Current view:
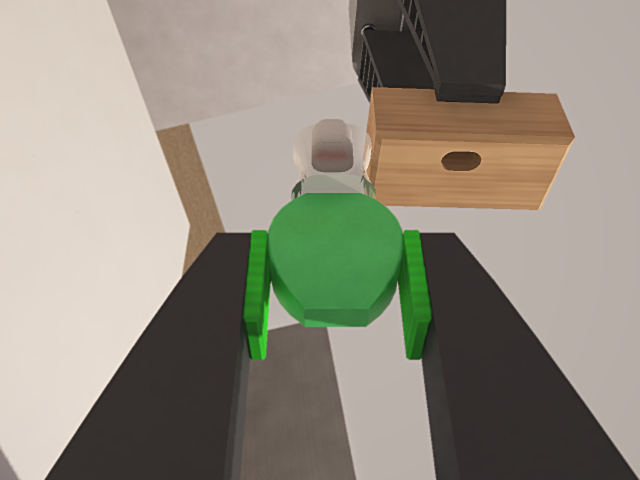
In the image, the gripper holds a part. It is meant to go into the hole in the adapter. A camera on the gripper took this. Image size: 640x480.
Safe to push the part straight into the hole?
Not yet. Roll the part 3 degrees clockwise, as seen from its back end. Shift the part 24.9 mm to the right and 17.6 mm away from the viewer. Then push it straight in.
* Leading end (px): x=331, y=126
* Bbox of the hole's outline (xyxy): [440, 151, 481, 171]
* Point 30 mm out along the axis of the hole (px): x=486, y=274
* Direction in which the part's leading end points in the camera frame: [0.00, -0.77, 0.64]
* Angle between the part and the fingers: 1 degree
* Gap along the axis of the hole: 3.2 mm
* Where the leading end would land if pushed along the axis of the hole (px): x=331, y=115
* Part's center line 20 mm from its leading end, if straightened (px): x=333, y=200
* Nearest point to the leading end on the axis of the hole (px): x=463, y=171
